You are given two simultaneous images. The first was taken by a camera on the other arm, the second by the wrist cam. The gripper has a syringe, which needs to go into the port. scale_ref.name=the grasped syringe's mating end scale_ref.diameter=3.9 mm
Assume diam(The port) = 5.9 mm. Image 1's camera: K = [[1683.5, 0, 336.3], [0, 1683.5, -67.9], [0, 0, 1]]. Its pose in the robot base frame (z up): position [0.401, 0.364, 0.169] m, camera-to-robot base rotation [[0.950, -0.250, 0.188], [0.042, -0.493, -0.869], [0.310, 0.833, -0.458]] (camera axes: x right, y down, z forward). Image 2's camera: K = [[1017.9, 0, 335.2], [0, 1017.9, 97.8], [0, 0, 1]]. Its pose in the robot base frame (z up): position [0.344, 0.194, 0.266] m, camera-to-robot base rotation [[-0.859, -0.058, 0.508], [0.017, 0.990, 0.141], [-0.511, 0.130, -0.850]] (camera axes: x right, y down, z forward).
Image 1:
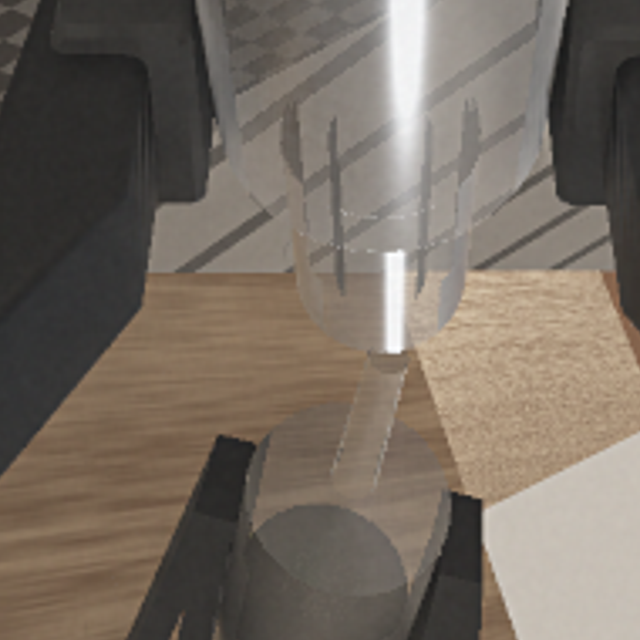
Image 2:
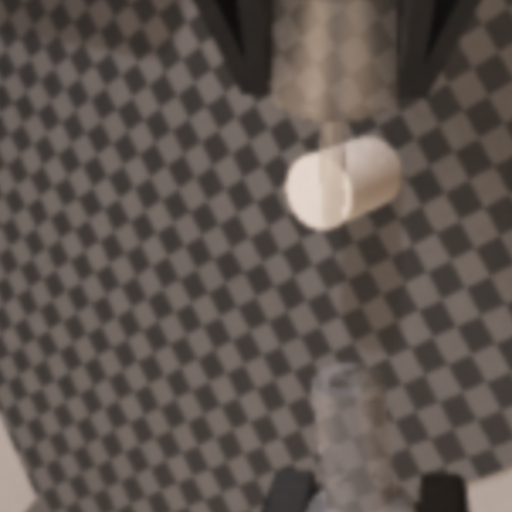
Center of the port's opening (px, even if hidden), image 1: (380, 271)
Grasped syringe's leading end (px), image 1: (388, 356)
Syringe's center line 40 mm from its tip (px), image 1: (320, 591)
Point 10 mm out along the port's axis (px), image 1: (380, 328)
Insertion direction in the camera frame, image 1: [-0.02, -0.57, -0.82]
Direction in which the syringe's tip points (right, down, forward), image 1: [0.14, -0.72, -0.68]
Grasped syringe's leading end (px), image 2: (332, 221)
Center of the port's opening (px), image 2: (347, 379)
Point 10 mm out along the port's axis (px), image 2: (341, 318)
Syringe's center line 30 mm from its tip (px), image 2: (335, 38)
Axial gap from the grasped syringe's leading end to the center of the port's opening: 24.3 mm
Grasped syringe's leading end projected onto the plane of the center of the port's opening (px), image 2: (347, 368)
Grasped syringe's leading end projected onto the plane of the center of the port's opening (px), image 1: (390, 223)

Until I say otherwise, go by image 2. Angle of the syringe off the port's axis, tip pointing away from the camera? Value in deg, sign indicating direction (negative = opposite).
+14.1

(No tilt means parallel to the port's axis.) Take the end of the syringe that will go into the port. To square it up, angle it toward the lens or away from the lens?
Toward the lens

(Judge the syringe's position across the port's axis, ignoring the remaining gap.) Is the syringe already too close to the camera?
No

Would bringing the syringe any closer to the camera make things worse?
No

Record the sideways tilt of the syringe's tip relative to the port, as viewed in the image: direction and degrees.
Left, 5.8°

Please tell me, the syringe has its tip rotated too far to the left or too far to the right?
Too far to the left.

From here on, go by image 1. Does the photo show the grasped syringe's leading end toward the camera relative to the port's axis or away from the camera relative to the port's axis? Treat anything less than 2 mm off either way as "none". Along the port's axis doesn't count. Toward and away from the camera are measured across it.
Away

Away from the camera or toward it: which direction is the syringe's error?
Away from the camera.

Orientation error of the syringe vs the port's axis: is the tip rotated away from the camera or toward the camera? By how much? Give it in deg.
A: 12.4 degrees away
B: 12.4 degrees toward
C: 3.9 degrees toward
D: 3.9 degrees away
A

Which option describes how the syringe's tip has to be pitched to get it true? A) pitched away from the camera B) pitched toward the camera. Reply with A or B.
B
